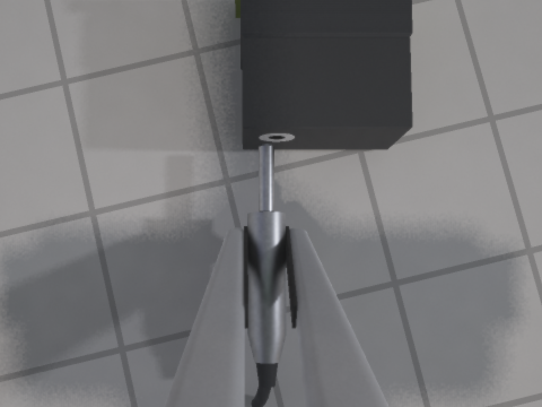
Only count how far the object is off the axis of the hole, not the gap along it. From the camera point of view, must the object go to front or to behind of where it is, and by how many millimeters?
To front, 3.0 mm

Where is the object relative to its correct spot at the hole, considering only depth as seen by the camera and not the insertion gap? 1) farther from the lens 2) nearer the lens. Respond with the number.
1

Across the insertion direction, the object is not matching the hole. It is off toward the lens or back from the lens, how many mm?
Back from the lens, 3.0 mm.

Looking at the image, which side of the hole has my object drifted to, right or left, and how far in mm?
Left, 2.7 mm
